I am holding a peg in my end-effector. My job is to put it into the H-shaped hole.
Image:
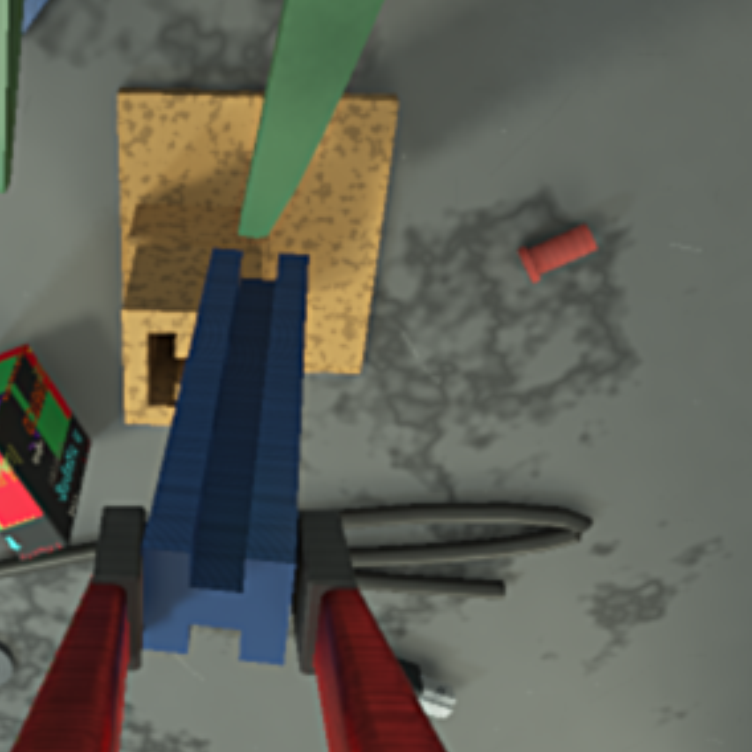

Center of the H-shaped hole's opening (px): [191, 371]
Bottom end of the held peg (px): [258, 293]
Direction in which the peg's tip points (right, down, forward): [0.14, -0.56, 0.82]
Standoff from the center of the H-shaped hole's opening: 0.9 mm
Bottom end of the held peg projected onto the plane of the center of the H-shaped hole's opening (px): [258, 291]
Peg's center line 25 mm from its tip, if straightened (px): [259, 357]
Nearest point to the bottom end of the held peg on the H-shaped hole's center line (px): [191, 374]
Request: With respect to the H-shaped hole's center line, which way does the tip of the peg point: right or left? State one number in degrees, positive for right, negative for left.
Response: 4
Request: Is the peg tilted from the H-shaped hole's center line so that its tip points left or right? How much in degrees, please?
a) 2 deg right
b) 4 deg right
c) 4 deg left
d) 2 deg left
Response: b
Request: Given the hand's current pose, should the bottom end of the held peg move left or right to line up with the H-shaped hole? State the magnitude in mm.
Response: Left, 13.9 mm
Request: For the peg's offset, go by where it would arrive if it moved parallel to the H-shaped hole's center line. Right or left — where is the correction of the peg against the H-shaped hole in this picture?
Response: Left
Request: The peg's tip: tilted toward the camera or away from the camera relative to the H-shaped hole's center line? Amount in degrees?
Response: 0 deg
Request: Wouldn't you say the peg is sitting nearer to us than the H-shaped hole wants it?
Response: Yes
